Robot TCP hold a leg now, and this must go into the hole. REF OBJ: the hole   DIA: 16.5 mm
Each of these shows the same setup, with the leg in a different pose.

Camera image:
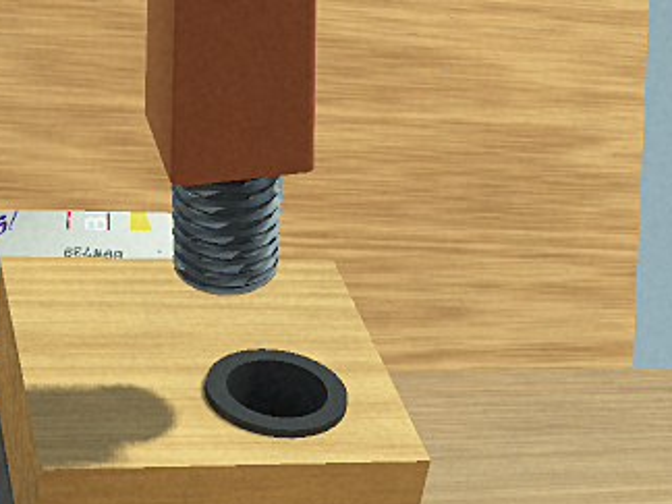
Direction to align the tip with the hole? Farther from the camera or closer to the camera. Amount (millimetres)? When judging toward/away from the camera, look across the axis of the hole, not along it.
Farther, 6.2 mm
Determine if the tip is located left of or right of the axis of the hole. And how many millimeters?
Left, 10.7 mm
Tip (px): [225, 265]

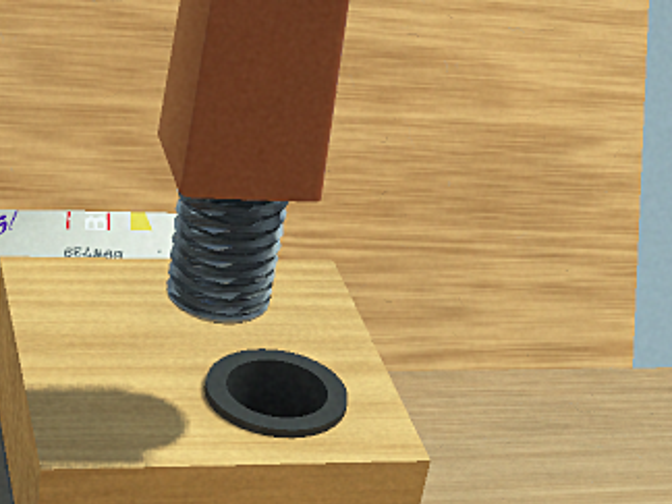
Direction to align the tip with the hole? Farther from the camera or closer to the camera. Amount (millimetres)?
Farther, 8.9 mm
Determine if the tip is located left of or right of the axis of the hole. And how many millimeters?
Left, 11.2 mm
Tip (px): [217, 298]

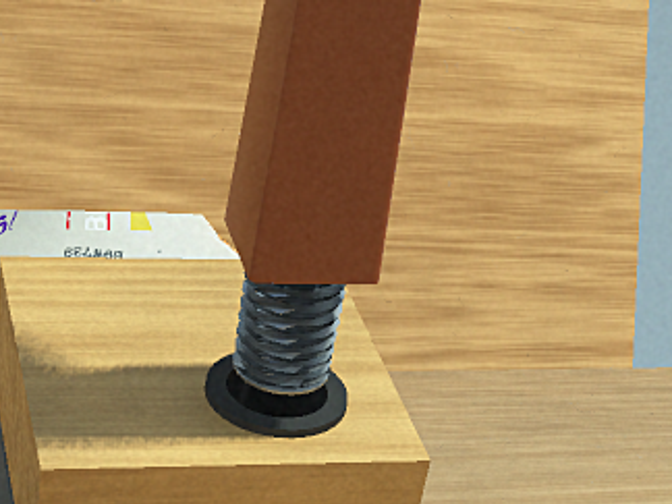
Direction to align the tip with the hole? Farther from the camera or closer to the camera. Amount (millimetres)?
0.0 mm
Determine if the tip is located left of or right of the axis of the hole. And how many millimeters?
0.0 mm
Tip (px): [280, 369]

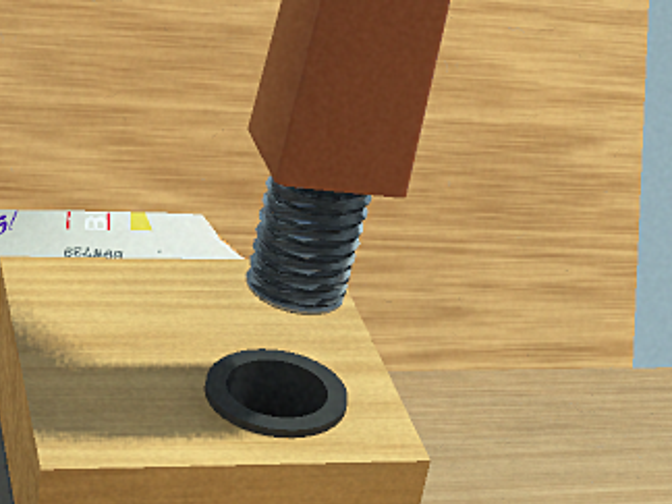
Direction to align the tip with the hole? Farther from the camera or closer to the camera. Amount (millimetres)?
Closer, 0.2 mm
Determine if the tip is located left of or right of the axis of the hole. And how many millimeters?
Right, 0.1 mm
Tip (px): [294, 291]
